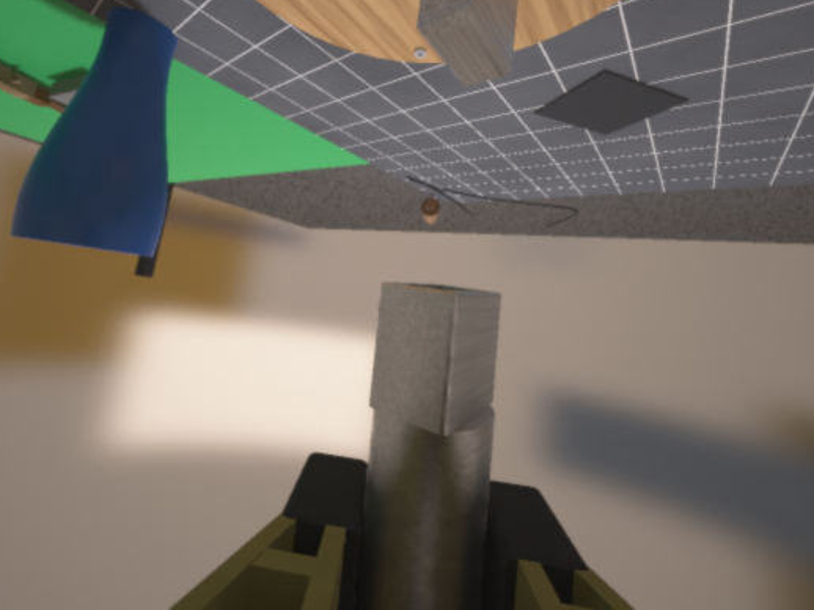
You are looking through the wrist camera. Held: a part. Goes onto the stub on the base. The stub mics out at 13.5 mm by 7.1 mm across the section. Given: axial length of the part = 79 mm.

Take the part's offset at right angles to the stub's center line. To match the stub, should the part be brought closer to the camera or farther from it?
Closer
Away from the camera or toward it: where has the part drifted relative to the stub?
Away from it
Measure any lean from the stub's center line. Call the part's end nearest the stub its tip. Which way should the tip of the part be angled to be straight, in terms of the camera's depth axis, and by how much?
Away from the camera, 4.4°
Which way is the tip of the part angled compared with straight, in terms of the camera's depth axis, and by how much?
Toward the camera, 4.4°
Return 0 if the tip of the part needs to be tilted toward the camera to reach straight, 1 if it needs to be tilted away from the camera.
1
